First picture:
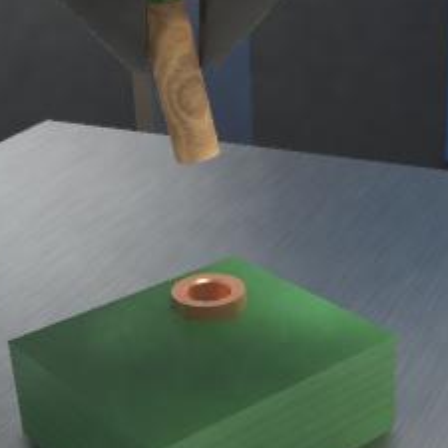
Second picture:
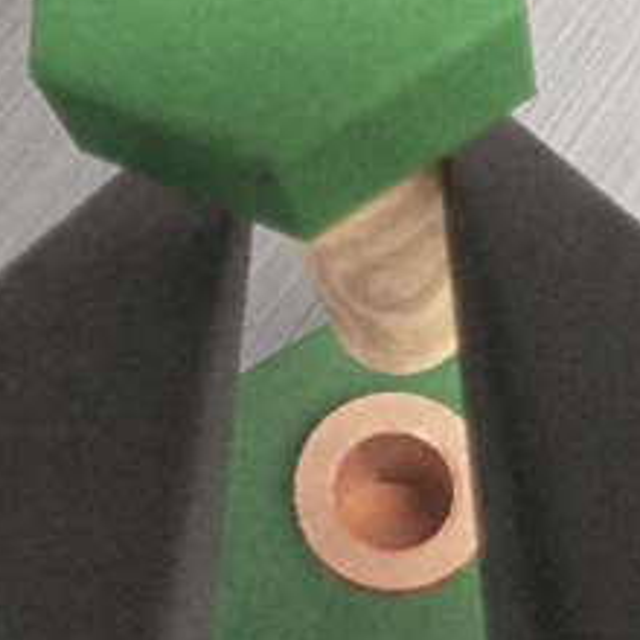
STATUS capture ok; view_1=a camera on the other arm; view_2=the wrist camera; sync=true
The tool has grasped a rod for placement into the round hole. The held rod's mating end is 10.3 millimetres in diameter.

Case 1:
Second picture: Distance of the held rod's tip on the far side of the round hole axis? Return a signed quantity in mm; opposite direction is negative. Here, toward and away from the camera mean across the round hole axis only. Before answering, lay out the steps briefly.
The second picture: tip at (402, 306), round hole at (394, 488)
The first picture: tip at (197, 155), round hole at (208, 289)
Let g be the gap along the axis, d the offset away from the second picture's camera, and s the offset to the right in the second picture
s ≈ -0.7 mm
In the second picture it looks 12.8 mm out along the axis: 0.24 g + 0.97 d + 0.01 s = 12.8
In the first picture it looks 30.7 mm out along the axis: 0.89 g + 0.45 d - 0.02 s = 30.7
Solving: g = 31.8 mm, d = 5.3 mm
=> 5.3

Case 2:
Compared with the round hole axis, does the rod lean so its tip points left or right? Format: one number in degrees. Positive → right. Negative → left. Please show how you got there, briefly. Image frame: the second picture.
Tip at (402, 306)
30 mm back along its center line: (326, 87)
If it were straight, that would be at (419, 110)
The difference has a component of 95.2 px left
At about 18.4 px/mm, that's 95.2 / 18.4 = 5.2 mm
Its rear end leans asin(5.2 / 30) = 10° that way, so its tip points right
=> 10

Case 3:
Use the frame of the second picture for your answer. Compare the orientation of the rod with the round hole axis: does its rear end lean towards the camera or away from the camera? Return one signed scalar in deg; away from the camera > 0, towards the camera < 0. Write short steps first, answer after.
Tip at (402, 306)
30 mm back along its center line: (326, 87)
If it were straight, that would be at (419, 110)
The difference has a component of 18.0 px away from the camera
At about 16.26 px/mm, that's 18.0 / 16.26 = 1.1 mm
Its rear end leans asin(1.1 / 30) = 2° that way, so its tip points towards the camera
=> 2
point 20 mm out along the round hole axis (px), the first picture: (203, 211)
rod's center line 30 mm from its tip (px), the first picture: (166, 26)
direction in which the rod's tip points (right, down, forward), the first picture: [0.21, 0.89, 0.40]
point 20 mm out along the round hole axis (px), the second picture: (400, 424)
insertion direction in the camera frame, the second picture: [0.00, 0.43, 0.90]
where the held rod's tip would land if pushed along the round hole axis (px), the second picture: (391, 430)
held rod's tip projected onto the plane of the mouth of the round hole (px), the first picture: (205, 279)
